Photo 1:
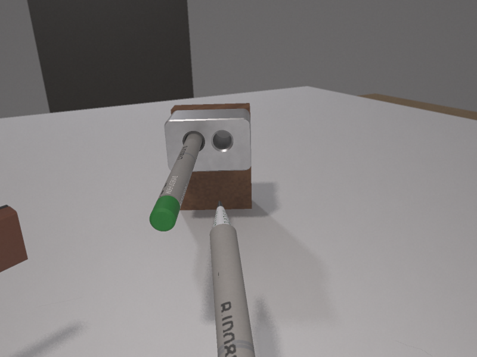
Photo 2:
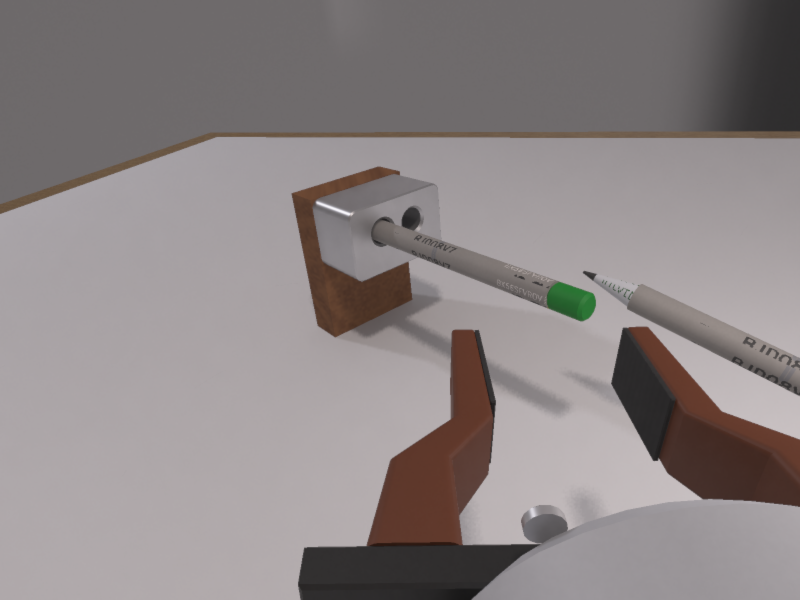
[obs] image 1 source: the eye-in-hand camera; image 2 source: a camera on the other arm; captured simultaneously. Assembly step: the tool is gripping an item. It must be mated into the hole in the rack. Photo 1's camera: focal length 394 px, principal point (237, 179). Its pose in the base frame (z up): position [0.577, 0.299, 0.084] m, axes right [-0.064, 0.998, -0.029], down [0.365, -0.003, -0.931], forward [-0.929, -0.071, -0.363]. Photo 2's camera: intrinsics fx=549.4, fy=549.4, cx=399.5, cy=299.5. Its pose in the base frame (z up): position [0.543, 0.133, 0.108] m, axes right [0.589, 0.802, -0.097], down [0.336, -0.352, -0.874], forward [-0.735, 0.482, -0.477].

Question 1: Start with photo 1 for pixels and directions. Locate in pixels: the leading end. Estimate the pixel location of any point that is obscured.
(219, 201)
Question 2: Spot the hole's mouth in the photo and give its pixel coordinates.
(222, 141)
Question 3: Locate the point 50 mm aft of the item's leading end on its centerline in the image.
(230, 304)
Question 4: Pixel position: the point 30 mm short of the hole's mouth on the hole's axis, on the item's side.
(219, 156)
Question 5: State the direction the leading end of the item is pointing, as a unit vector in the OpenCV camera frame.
[-0.10, -0.56, 0.82]
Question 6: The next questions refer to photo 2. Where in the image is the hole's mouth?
(412, 220)
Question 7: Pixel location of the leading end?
(583, 271)
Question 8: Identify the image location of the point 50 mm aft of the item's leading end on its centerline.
(731, 343)
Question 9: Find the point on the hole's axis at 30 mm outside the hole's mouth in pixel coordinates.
(458, 235)
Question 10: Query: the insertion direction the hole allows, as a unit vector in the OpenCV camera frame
[-0.63, -0.32, 0.71]
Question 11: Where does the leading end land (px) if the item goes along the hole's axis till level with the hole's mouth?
(417, 218)
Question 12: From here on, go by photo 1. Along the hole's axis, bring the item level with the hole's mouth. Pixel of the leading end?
(226, 140)
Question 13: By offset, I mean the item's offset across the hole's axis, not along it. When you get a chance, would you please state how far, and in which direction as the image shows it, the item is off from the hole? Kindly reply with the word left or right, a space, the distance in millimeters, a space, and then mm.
right 2.7 mm
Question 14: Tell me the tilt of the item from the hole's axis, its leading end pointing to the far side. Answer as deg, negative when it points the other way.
-12
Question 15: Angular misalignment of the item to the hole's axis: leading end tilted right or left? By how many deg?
Left, 8 deg
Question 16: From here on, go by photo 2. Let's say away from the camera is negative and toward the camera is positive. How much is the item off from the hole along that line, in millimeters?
-2.4 mm
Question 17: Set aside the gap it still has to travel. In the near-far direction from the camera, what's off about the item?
It's too far from the camera.
